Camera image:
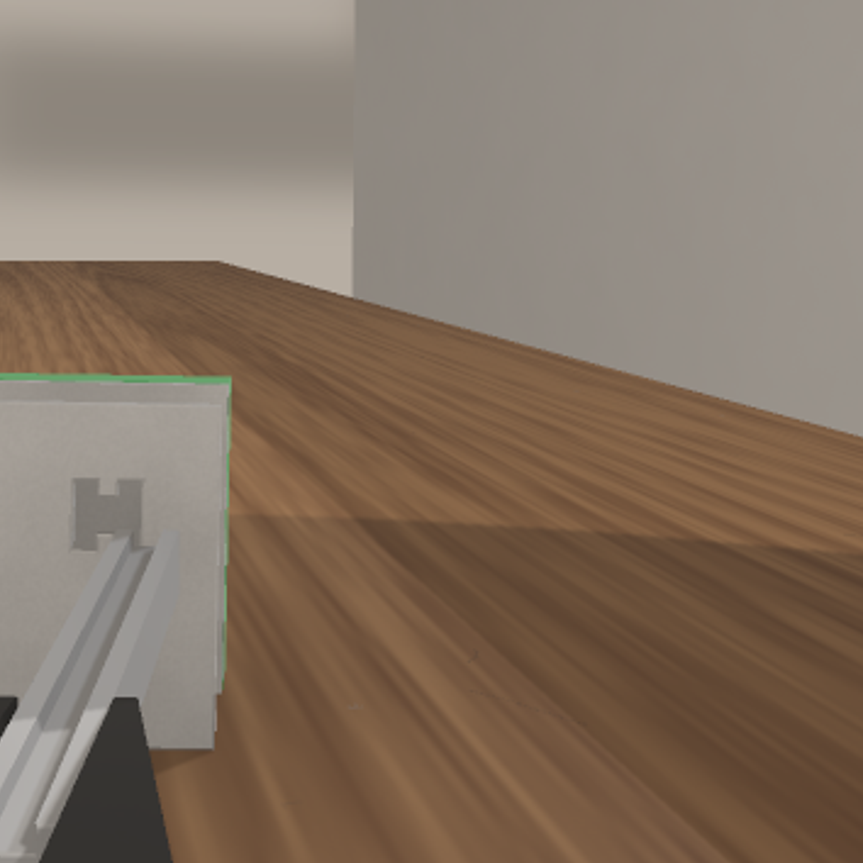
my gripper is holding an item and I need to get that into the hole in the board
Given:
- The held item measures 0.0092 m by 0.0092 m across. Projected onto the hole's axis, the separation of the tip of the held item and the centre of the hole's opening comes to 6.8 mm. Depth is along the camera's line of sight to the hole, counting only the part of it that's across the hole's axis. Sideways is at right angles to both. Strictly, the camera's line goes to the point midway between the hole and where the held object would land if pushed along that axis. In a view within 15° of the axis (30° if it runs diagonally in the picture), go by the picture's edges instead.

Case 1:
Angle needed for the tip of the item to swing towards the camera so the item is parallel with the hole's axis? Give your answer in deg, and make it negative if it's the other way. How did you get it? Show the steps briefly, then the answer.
If it were straight, the item would be seen about 19° from end-on
It's seen about 23° from end-on
Its rear end leans 23 - 19 = 4° farther from the camera, so its tip points closer to the camera
=> -4

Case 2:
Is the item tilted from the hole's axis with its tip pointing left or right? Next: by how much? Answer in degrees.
1° right

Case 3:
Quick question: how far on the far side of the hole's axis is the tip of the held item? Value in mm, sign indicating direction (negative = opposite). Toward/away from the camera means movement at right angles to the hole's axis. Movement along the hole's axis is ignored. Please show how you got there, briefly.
Tip at (148, 560), hole at (106, 516)
Gap along the axis ≈ 6.8 mm
Pushed straight in, it lands at (154, 545)
Its miss has a component of 5.2 px farther from the camera
Scale that way ≈ 6.73 px/mm
Offset = 5.2 / 6.73 = 0.8 mm
=> 0.8

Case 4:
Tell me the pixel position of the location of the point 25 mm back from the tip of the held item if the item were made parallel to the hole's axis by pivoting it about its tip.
(122, 628)
